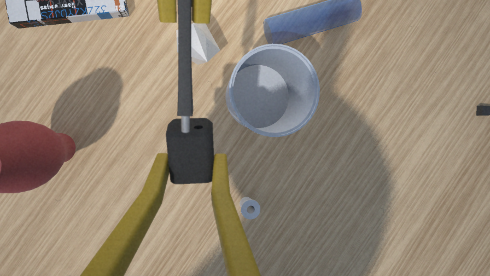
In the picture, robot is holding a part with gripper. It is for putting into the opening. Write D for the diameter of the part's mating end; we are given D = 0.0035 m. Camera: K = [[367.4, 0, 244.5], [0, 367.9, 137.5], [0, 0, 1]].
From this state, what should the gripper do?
Tilt the part's back end 4° left, pivoting on its tip. Move the part 5.5 mm right and 5.9 mm away from the camera. Then slide it straight in.
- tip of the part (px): (185, 131)
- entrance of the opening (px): (198, 127)
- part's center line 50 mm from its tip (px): (184, 4)
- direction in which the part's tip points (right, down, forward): [-0.06, 0.91, 0.42]
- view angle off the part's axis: 66°
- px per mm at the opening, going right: 2.3
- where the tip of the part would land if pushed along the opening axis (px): (185, 133)
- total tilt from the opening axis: 4°
